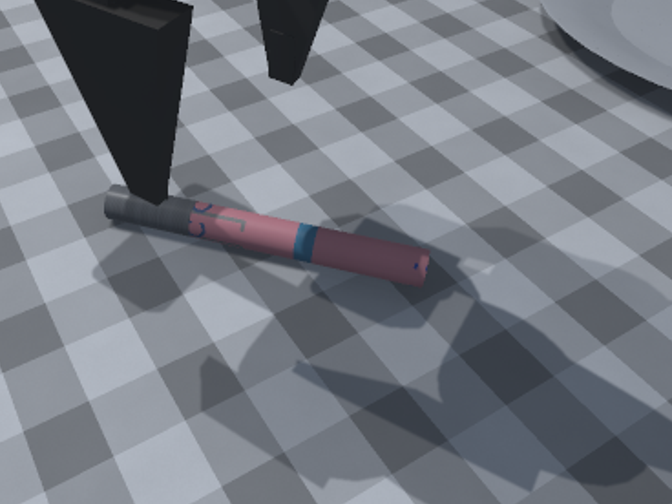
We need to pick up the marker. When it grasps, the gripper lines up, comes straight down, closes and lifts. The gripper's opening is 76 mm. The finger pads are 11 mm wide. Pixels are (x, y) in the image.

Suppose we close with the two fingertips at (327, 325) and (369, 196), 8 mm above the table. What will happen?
It's held firmly, and lifts cleanly.
